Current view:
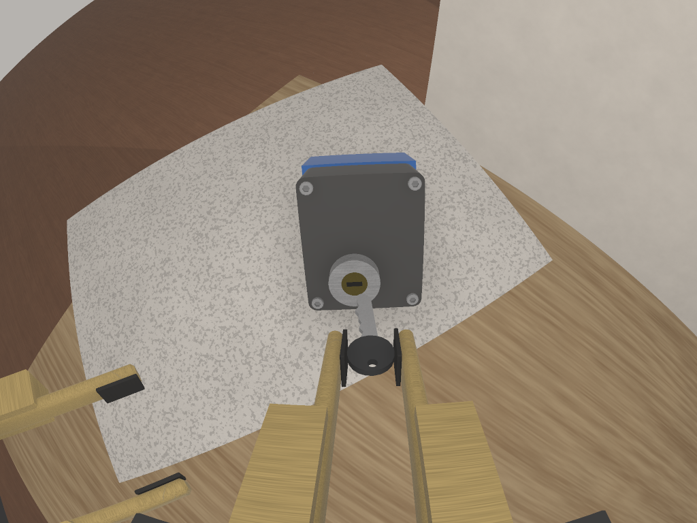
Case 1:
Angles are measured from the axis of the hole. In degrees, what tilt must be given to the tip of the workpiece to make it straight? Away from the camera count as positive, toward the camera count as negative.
+9.0°
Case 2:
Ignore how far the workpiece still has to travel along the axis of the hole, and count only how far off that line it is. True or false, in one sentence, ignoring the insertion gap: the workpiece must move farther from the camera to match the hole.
True, it must move farther from the camera.
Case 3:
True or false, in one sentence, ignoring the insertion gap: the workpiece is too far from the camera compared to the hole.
False, it is not too far from the camera.
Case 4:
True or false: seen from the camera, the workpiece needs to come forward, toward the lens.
False
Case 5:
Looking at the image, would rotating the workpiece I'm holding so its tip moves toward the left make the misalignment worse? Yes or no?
Yes
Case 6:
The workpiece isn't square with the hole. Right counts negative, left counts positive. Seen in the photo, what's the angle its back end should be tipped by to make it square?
4.2°
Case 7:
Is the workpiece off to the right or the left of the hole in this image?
The right
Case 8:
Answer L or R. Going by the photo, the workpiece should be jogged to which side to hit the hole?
L
